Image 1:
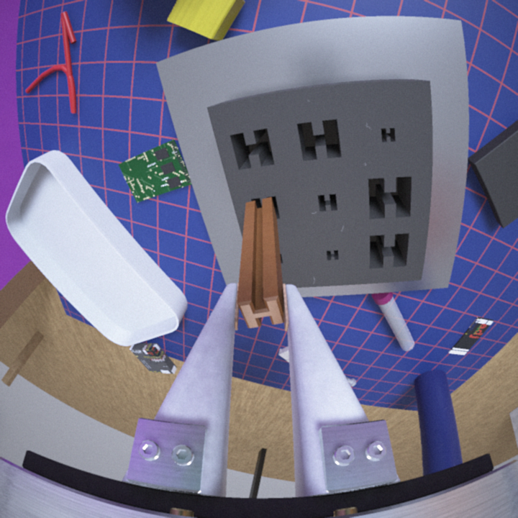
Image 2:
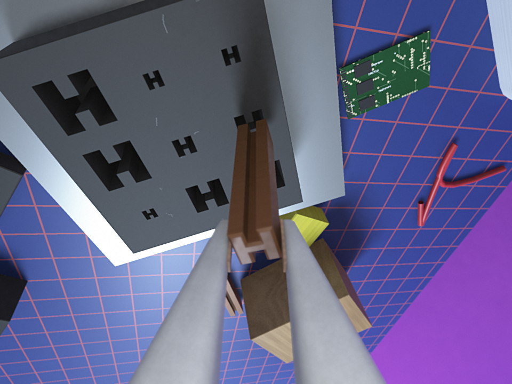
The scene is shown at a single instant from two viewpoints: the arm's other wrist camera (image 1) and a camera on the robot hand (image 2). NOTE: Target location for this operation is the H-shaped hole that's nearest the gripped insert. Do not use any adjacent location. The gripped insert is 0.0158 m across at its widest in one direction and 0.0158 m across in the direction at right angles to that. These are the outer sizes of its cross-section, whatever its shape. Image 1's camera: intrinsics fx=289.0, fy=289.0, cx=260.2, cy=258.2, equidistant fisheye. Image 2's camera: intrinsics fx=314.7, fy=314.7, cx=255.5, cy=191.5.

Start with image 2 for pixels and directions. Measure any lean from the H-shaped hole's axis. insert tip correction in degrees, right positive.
-9

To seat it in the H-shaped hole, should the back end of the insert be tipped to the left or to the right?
right

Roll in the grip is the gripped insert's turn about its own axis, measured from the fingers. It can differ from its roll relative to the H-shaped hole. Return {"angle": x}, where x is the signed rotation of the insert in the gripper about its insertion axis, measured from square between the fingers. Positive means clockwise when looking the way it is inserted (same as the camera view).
{"angle": -16}

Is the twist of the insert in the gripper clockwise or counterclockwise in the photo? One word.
counterclockwise

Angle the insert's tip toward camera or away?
toward

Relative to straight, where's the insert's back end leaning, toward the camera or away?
It's leaning toward the camera.

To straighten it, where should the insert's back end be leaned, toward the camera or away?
It should be leaned away from the camera.

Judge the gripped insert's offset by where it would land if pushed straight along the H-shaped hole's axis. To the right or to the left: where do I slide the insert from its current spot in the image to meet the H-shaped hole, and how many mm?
To the left, 1 mm

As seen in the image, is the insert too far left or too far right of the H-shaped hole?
Too far right

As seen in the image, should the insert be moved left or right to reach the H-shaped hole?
Left

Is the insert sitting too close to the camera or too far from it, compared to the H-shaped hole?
Too far
